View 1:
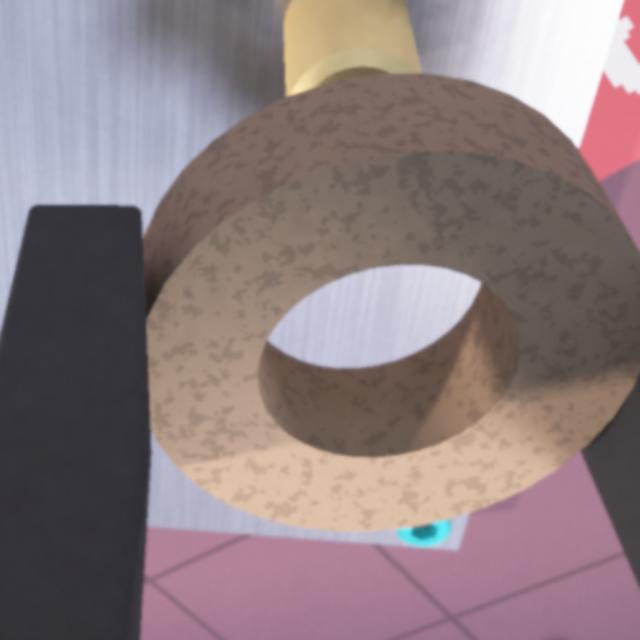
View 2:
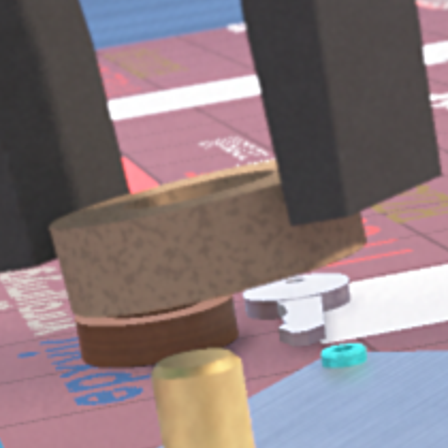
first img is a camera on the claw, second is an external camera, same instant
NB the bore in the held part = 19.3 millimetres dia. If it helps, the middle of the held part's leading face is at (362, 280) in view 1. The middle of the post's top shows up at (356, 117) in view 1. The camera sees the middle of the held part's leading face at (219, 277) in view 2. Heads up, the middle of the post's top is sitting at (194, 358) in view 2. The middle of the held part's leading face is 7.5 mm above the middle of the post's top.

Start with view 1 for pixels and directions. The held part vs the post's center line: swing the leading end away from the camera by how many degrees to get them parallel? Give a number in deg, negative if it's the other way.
2
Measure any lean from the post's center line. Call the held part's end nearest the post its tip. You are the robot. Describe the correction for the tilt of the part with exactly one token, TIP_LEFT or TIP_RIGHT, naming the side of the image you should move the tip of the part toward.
TIP_RIGHT
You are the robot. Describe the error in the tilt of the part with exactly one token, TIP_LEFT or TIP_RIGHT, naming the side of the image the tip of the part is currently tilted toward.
TIP_LEFT
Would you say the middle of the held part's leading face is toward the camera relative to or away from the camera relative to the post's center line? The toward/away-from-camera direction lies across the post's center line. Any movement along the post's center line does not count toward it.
away
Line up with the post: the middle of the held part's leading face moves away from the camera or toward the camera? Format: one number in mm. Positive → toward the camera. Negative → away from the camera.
10.8
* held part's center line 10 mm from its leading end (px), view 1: (384, 359)
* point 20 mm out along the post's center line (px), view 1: (375, 262)
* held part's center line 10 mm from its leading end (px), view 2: (200, 197)
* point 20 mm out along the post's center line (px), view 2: (167, 194)
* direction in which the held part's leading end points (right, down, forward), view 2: [0.23, 0.94, 0.25]
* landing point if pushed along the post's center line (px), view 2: (229, 336)
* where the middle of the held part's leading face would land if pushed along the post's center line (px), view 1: (357, 228)
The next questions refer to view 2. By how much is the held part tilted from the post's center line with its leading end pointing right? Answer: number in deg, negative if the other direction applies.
5
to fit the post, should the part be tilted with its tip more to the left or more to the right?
left
